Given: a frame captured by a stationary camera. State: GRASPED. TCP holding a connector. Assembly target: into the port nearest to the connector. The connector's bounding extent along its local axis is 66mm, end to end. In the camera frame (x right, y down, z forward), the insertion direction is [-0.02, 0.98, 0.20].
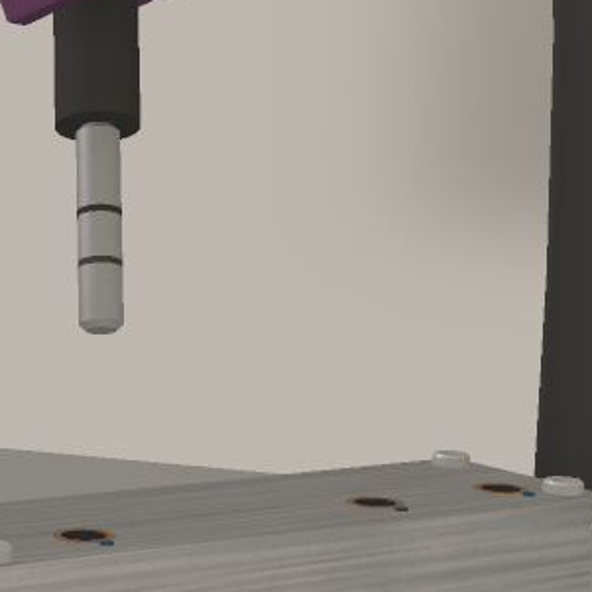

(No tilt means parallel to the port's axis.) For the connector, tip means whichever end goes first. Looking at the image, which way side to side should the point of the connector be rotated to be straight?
Left
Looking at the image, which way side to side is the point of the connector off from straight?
Right
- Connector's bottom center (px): (101, 330)
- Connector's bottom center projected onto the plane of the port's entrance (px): (96, 527)
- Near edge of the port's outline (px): (83, 540)
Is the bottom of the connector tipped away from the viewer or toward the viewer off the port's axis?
Toward
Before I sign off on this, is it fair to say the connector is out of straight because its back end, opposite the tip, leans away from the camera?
Yes
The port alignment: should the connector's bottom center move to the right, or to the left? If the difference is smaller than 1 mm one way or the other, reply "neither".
Left
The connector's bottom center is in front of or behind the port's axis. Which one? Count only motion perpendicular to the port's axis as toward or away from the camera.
Behind
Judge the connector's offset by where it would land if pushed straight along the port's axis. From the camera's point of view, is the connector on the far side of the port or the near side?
The far side
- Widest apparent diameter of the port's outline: 46 px
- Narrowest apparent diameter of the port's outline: 10 px
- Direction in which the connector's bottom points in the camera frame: [0.01, 0.99, -0.15]
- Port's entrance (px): (83, 535)
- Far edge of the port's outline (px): (84, 530)
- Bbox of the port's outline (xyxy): [60, 530, 106, 540]
